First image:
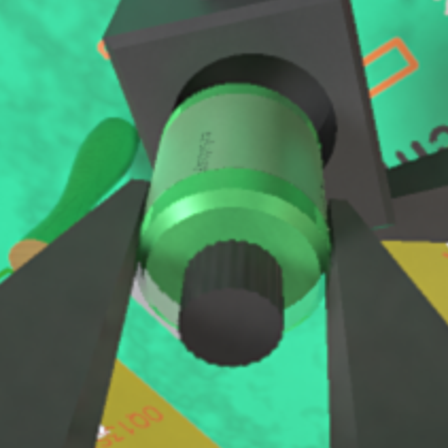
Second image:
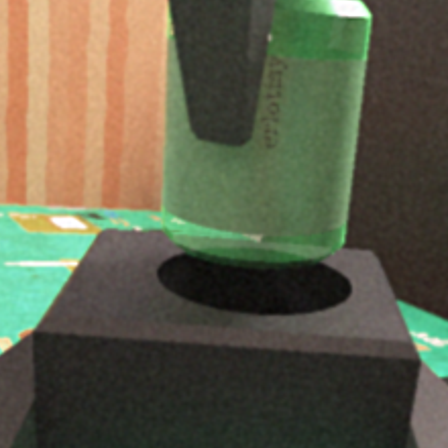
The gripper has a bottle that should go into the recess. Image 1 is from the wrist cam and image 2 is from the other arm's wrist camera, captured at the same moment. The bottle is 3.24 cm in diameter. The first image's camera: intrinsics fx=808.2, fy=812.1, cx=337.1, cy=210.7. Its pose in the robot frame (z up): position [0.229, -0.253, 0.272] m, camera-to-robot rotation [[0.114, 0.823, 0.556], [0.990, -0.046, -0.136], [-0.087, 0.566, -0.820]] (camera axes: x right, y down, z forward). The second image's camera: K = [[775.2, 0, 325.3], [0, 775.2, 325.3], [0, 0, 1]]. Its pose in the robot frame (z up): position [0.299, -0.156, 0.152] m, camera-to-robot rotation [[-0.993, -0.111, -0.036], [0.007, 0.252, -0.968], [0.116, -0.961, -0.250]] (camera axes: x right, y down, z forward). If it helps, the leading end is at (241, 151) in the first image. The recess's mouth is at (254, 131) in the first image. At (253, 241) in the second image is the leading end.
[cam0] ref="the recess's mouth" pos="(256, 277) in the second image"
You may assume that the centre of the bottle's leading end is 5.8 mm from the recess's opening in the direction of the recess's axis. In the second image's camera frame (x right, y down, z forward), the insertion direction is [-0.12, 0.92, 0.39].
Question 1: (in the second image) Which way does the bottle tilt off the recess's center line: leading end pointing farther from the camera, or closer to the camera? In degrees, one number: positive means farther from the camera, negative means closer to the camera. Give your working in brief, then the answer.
If it were straight, the bottle would be seen about 73° from end-on
It's seen about 72° from end-on
Its tail end leans 73 - 72 = 1° closer to the camera, so its leading end points farther from the camera
Answer: +1
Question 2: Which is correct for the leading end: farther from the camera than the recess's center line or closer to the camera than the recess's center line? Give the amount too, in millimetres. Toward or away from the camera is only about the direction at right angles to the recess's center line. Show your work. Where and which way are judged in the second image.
The second image: leading end at (253, 241), recess at (256, 277)
The first image: leading end at (241, 151), recess at (254, 131)
Let g be the gap along the axis, d the offset away from the second image's camera, and s the offset to the right in the second image
s ≈ -1.1 mm
In the second image it looks 6.4 mm out along the axis: 0.94 g + 0.34 d = 6.4
In the first image it looks -2.5 mm across the axis (right is positive): -0.96 d - 0.29 s = -2.5
Solving: g = 5.7 mm, d = 2.9 mm
Answer: 2.9 mm farther
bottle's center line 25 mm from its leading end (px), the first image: (237, 221)
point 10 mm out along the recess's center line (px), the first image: (253, 154)
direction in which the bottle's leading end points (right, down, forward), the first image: [-0.07, -0.56, 0.83]
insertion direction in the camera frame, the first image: [-0.06, -0.55, 0.83]
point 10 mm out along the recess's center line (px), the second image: (260, 223)
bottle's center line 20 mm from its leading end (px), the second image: (261, 129)
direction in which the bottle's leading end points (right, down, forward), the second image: [-0.11, 0.91, 0.40]
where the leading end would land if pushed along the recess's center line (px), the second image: (250, 271)
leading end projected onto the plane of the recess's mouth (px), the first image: (242, 138)
